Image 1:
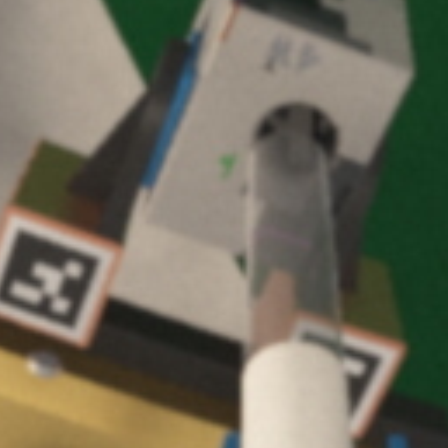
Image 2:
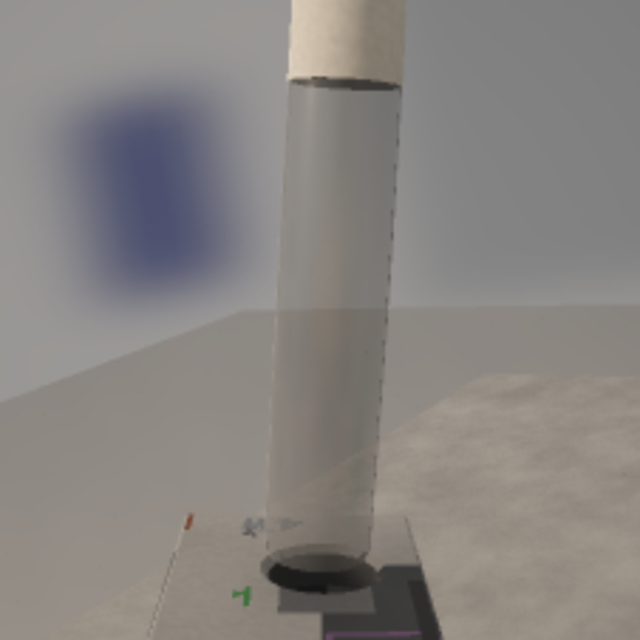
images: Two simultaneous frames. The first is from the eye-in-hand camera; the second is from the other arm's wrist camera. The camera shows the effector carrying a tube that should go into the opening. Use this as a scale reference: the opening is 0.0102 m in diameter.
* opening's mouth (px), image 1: x=297, y=143
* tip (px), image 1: x=286, y=161
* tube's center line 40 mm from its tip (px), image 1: x=294, y=371
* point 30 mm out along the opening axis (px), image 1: x=290, y=285
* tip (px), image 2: x=316, y=553
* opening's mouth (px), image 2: x=323, y=567
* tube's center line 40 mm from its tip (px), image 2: x=344, y=101
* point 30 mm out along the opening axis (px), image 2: x=327, y=242
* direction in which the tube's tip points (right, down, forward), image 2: [-0.06, 0.99, 0.14]
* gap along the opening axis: 2 mm
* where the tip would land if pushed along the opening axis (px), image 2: x=316, y=575
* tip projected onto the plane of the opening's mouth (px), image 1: x=287, y=153
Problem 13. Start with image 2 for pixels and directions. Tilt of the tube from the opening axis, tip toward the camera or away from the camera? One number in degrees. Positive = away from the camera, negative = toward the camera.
-1
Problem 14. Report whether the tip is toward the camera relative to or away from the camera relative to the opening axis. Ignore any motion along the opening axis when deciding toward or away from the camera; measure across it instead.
toward
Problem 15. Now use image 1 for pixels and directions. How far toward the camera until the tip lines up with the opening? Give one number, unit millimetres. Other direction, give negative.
1
